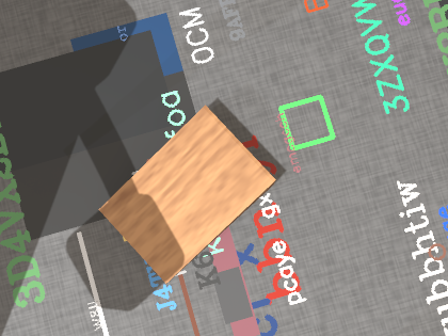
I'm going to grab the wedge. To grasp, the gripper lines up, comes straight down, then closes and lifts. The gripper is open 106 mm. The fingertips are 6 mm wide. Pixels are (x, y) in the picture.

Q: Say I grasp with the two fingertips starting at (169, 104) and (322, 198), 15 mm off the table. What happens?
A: It slips out as the fingers close.
